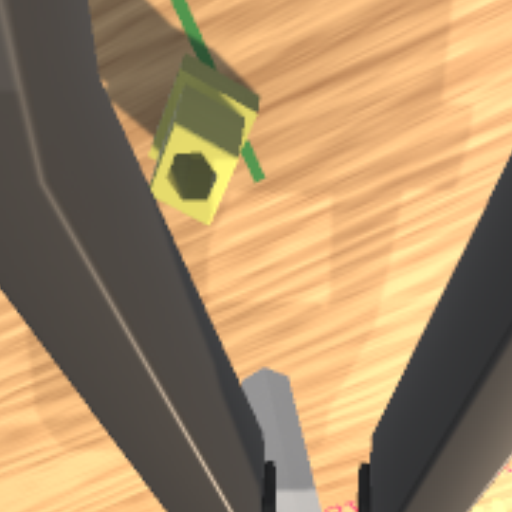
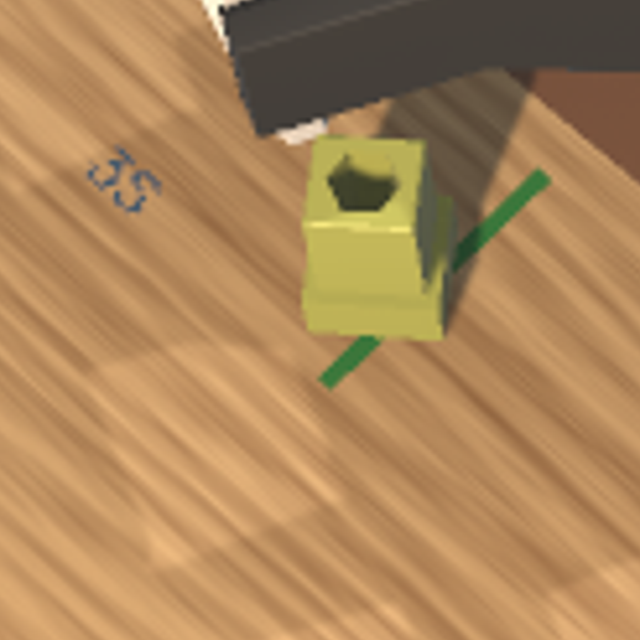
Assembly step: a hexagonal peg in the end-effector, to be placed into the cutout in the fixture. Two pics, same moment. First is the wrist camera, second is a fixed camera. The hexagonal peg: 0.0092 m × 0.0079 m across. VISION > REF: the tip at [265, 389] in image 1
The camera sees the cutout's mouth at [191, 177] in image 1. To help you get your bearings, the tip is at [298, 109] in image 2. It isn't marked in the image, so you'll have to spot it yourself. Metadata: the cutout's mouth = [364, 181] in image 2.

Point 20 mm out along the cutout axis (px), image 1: [181, 220]
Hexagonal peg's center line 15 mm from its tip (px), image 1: [278, 450]
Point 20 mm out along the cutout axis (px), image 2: [350, 116]
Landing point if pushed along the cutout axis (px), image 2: [344, 314]
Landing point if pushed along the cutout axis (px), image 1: [278, 224]

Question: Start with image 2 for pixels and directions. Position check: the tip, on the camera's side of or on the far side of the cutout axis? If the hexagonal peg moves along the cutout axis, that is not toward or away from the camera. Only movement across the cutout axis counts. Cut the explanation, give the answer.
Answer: Camera's side

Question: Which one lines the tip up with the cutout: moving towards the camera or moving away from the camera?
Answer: Away

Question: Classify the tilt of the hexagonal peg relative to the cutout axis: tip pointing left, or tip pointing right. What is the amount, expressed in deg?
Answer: Unclear from this view: somewhere between 13° left and 22° right. A closer look or another angle would help.

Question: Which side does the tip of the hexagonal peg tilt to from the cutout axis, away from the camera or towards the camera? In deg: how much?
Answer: Unclear from this view: probably between 2° towards and 33° away. A closer look or another angle would help.

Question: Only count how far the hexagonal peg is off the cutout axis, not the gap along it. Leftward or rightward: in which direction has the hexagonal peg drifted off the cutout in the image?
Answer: Leftward

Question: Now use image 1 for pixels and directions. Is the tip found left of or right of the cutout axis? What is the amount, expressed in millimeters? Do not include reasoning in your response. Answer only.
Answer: 19.2 mm right
